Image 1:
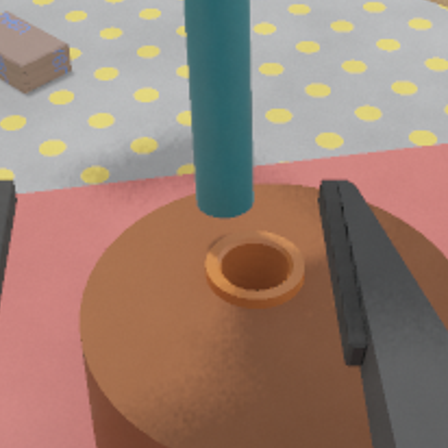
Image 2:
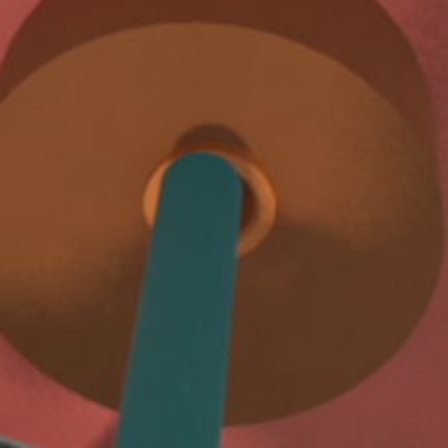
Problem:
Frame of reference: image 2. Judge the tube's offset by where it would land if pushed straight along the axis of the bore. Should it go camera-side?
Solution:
No.
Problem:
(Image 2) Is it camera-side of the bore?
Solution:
Yes.
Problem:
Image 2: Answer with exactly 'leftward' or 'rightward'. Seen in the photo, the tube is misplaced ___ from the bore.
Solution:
leftward
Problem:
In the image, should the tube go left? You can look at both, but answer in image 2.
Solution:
No
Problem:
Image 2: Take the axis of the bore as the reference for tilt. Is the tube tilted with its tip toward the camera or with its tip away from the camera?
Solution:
It's tilted 3.8° with its tip away from the camera.
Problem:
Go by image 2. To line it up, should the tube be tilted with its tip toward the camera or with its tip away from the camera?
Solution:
Tilt it 3.8° with its tip toward the camera.
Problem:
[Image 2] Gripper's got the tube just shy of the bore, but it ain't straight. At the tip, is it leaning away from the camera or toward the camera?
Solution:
Away
